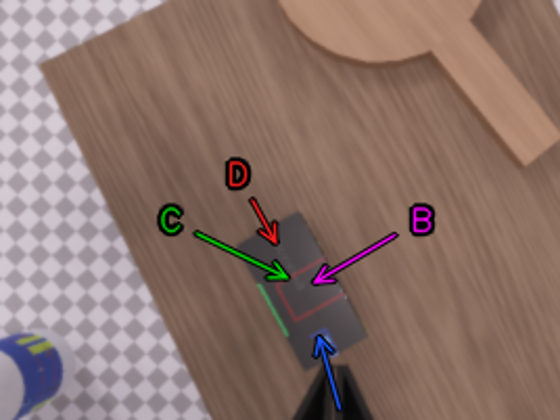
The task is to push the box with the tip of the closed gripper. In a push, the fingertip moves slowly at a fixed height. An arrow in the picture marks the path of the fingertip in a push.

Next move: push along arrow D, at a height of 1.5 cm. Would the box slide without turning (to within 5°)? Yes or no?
Yes
